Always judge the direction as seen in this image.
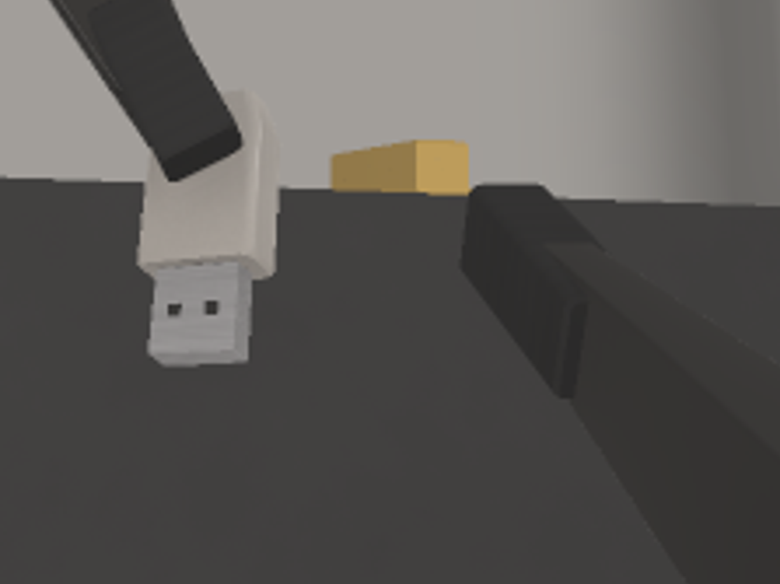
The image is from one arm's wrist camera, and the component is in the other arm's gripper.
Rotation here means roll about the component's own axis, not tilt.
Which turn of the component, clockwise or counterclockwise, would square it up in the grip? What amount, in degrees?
clockwise, 17°
